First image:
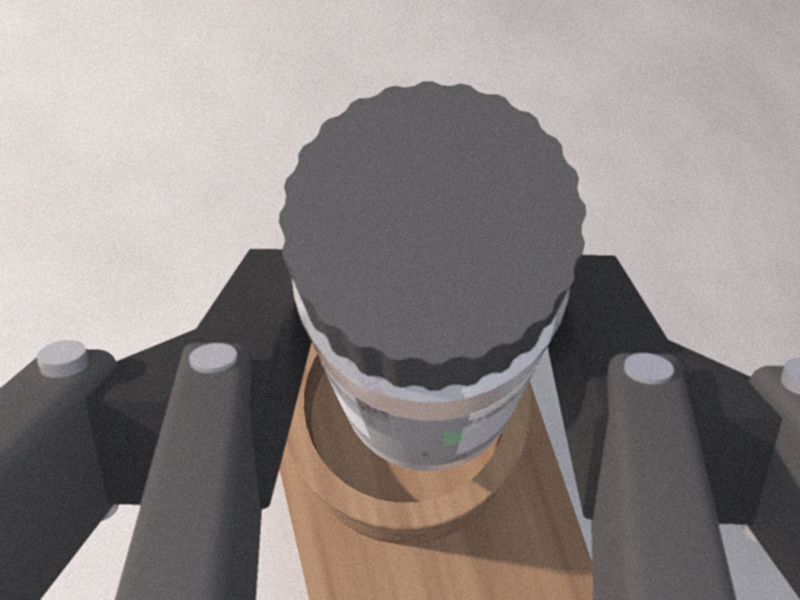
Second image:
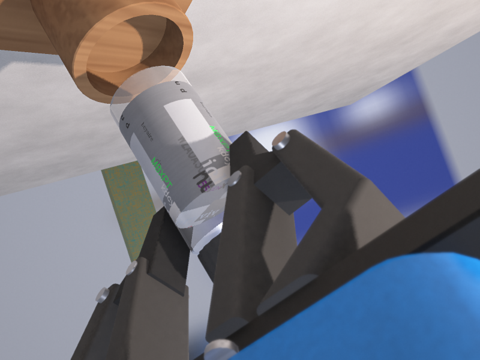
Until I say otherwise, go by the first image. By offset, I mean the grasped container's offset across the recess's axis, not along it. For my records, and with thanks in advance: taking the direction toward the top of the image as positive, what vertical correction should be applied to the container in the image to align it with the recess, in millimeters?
+1.1 mm

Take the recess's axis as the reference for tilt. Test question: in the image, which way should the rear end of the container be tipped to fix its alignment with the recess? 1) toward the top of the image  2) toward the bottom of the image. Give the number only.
1

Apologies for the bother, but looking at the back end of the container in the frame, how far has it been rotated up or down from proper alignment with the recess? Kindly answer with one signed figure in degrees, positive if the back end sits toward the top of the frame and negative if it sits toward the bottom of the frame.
-2°

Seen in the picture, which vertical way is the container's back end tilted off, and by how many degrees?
Down, 2°

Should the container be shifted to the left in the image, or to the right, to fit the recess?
It should be shifted to the left.

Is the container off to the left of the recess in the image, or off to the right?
It's off to the right.

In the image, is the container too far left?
No
